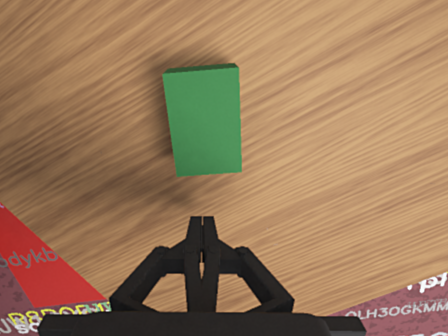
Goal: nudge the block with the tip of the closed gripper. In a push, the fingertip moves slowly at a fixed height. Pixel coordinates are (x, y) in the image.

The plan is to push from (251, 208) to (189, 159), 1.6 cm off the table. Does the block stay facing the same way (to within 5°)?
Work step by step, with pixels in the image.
In the image, it goes mostly left.
The center of mass is at (205, 120).
The push's line passes below the center of mass.
Pushing left, below the center of mass, turns it clockwise.
Answer: No
